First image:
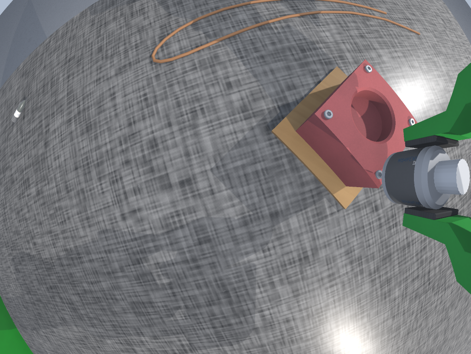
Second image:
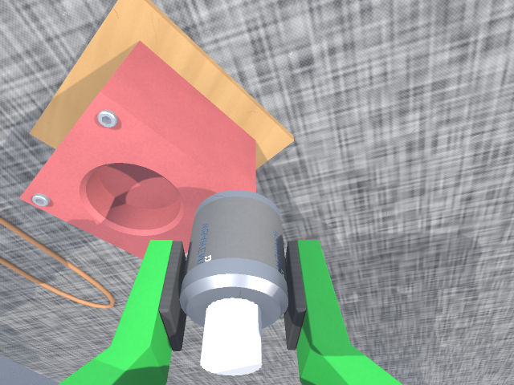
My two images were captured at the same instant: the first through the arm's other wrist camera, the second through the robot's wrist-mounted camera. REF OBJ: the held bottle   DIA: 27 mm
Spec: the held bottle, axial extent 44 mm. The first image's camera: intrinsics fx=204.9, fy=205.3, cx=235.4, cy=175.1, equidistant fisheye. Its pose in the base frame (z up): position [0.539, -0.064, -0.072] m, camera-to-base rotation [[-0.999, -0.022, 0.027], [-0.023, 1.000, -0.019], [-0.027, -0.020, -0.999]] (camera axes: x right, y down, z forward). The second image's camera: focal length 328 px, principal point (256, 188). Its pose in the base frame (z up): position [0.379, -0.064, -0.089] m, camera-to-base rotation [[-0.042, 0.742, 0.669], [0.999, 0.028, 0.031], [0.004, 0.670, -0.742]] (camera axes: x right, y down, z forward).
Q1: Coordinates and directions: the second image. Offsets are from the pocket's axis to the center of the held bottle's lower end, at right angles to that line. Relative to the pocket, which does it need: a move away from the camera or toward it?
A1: away

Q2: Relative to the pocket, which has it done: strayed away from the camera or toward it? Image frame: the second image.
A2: toward
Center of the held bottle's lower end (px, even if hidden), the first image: (397, 178)
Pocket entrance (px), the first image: (374, 114)
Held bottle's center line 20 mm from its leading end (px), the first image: (423, 177)
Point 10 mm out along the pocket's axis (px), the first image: (384, 109)
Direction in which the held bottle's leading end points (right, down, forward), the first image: [0.03, 0.02, 1.00]
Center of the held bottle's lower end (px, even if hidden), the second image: (238, 217)
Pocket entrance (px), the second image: (133, 203)
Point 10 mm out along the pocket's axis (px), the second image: (124, 224)
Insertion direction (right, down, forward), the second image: [0.00, -0.67, 0.74]
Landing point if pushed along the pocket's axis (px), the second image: (239, 193)
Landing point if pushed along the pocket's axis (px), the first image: (385, 178)
